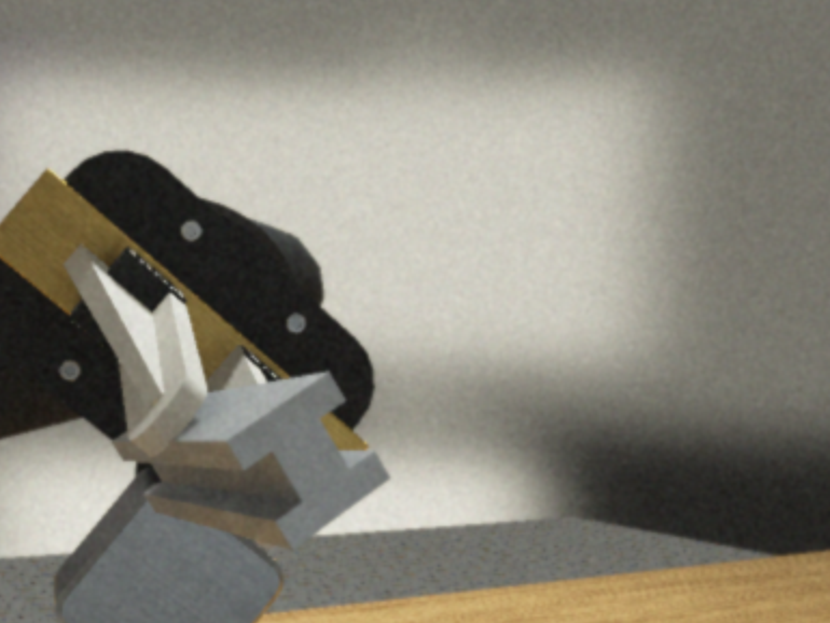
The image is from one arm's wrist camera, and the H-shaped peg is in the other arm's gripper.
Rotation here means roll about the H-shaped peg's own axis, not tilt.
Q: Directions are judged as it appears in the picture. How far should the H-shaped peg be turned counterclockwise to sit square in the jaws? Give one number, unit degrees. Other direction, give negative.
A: 19
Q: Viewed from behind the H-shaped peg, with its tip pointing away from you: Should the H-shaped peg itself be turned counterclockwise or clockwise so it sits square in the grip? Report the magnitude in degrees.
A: clockwise, 19°
